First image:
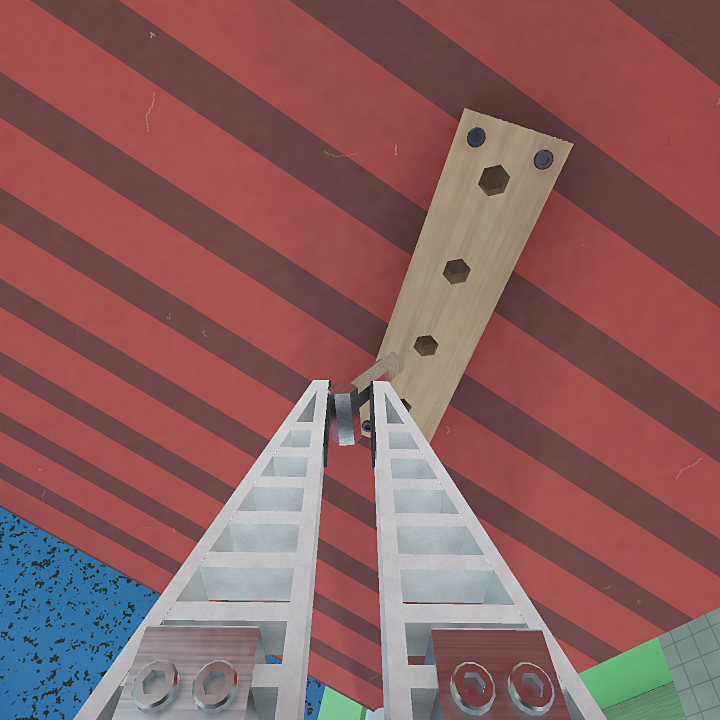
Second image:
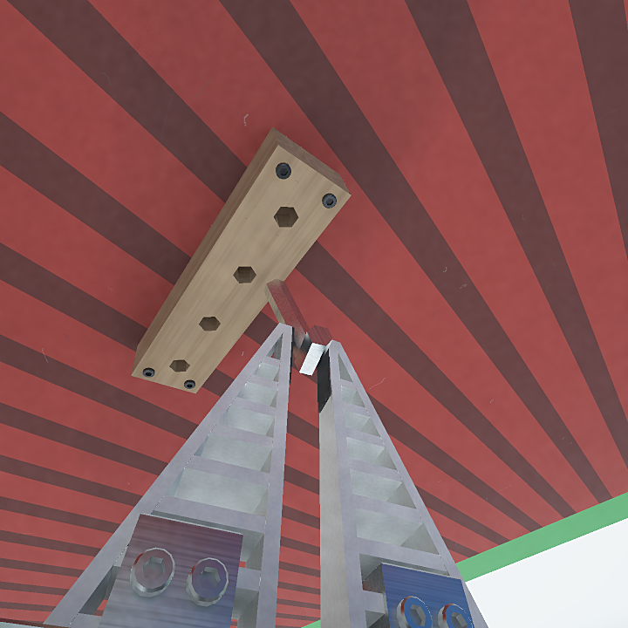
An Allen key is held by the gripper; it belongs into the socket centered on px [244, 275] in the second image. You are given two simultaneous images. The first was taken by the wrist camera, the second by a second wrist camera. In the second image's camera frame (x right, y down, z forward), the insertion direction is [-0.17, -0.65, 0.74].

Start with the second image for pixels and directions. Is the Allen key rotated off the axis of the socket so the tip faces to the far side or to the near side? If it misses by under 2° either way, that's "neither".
near side
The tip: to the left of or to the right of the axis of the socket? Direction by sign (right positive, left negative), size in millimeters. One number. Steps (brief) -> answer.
Tip at (273, 285), socket at (244, 275)
Gap along the axis ≈ 7.9 mm
Pushed straight in, it lands at (271, 273)
Its miss has a component of 26.9 px right
Scale that way ≈ 2.72 px/mm
Offset = 26.9 / 2.72 = 9.9 mm
So: +9.9
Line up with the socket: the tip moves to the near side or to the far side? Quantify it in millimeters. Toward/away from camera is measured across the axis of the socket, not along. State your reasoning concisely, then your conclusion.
The second image: tip at (273, 285), socket at (244, 275)
The first image: tip at (394, 362), socket at (425, 345)
Let g be the gap along the axis, d the offset away from the second image's camera, and s the offset to the right in the second image
s ≈ 9.9 mm
In the second image it looks 4.5 mm out along the axis: 0.57 g + 0.82 d - 0.05 s = 4.5
In the first image it looks 7.1 mm out along the axis: 0.46 g - 0.8 d + 0.39 s = 7.1
Solving: g = 8.0 mm, d = 0.5 mm
So: near side, 0.5 mm
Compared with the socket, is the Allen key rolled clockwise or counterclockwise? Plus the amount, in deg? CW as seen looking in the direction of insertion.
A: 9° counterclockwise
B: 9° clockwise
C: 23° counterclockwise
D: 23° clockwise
C
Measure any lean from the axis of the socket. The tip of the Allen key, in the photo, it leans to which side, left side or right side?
left
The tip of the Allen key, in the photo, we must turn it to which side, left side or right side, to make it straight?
right
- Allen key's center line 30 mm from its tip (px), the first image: (347, 399)
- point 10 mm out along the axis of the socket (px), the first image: (423, 360)
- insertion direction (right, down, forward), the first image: [0.20, -0.48, 0.86]
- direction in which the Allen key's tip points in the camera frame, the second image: [-0.41, -0.74, 0.54]
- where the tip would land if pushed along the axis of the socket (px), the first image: (397, 351)
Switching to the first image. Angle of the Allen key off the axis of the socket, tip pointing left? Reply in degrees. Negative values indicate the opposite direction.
-18
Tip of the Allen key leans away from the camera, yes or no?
Yes
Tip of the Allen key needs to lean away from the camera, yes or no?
No
